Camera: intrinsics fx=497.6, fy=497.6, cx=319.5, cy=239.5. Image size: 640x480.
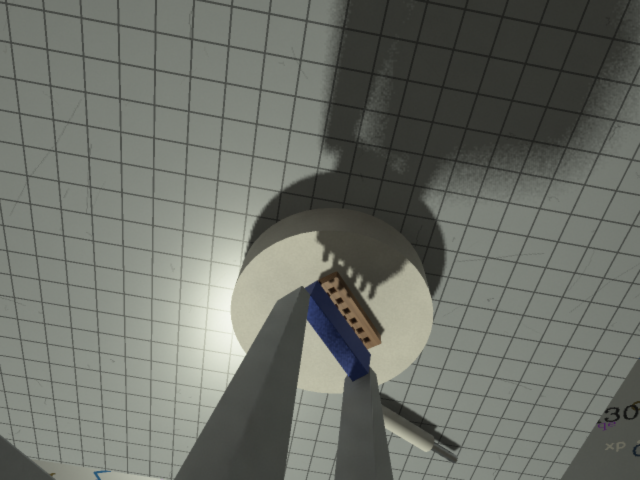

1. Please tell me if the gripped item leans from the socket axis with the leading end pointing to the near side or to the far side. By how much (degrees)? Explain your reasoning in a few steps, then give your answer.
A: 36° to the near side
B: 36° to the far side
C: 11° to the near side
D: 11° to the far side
If it were straight, the gripped item would be seen about 37° from end-on
It's seen about 26° from end-on
Its tail end leans 37 - 26 = 11° to the near side, so its leading end points to the far side
Answer: D

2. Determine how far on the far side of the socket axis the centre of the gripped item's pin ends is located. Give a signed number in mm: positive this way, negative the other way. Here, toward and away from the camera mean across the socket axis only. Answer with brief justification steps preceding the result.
Leading end at [339, 312], socket at [350, 315]
Gap along the axis ≈ 5.5 mm
Pushed straight in, it lands at [340, 302]
Its miss has a component of 13.0 px to the near side
Scale that way ≈ 2.25 px/mm
Offset = 13.0 / 2.25 = 5.8 mm
Answer: -5.8

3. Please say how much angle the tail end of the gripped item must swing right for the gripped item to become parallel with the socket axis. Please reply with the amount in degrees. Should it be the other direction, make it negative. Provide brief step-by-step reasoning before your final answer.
Leading end at [339, 312]
10 mm back along its center line: [336, 325]
If it were straight, that would be at [339, 330]
The difference has a component of 3.3 px left
At about 3.04 px/mm, that's 3.3 / 3.04 = 1.1 mm
Its tail end leans asin(1.1 / 10) = 6° that way, so its leading end points right
Answer: 6

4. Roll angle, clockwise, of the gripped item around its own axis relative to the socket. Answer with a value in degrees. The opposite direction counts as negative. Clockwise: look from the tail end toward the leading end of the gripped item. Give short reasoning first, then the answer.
Across its leading end, its midline runs from [317, 281] to [361, 342]
Matched to the socket, that would run from [321, 279] to [358, 343]
So it's rolled about 6° counterclockwise
Answer: -6
